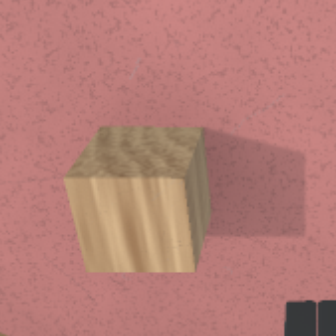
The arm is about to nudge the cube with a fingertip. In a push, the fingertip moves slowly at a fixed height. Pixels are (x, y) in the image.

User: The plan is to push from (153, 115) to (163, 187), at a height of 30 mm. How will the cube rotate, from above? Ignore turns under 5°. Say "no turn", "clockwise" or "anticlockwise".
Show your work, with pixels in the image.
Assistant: In the image, it goes mostly down.
The center of mass is at (146, 197). Projected to the push's height, it's at (138, 214).
The push's line passes right of the center of mass.
Pushing down, right of the center of mass, turns it clockwise.
Answer: clockwise
